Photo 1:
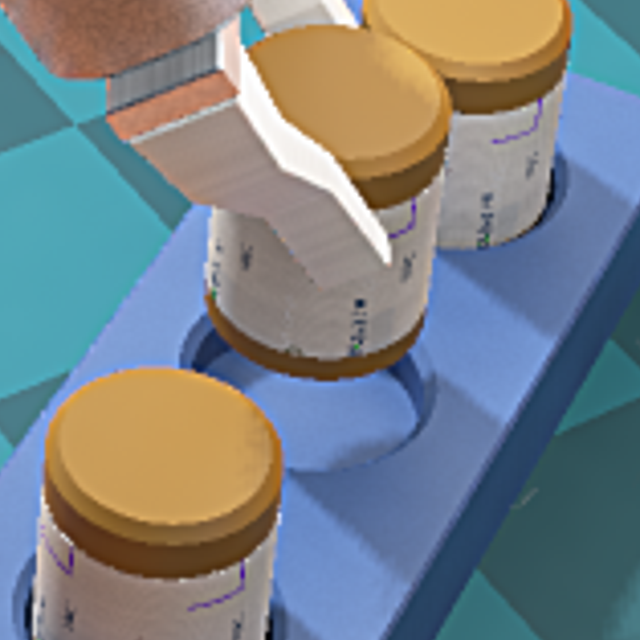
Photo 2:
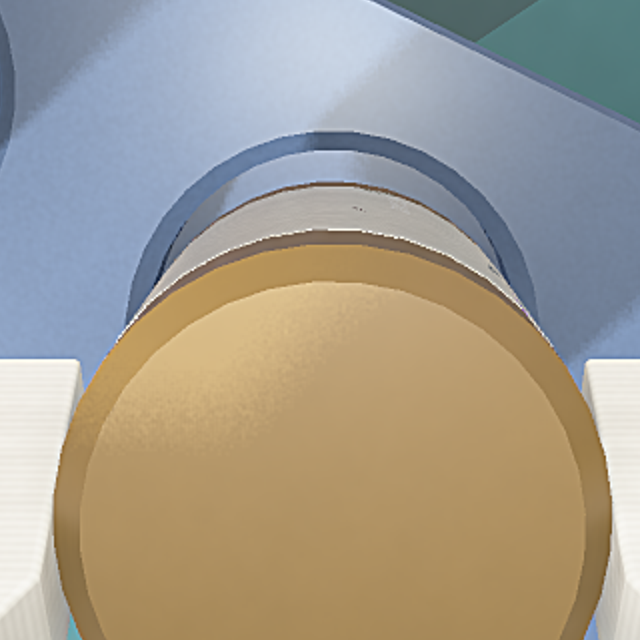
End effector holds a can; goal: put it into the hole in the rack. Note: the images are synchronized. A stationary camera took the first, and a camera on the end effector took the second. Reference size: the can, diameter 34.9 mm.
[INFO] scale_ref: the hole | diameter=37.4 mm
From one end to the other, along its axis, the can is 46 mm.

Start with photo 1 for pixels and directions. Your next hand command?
It's lined up and straight, so slide it straight in.
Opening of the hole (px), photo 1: [307, 374]
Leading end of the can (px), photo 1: [313, 310]
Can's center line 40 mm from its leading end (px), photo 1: [335, 118]
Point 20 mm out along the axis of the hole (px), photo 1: [318, 282]
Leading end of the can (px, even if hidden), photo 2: [332, 371]
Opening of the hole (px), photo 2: [332, 338]
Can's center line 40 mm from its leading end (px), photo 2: [332, 505]
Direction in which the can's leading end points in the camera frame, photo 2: [0.00, -0.10, 1.00]
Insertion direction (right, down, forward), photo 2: [0.00, -0.09, 1.00]
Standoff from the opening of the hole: 14 mm
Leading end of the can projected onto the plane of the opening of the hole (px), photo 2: [332, 341]
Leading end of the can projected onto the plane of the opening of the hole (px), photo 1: [306, 374]
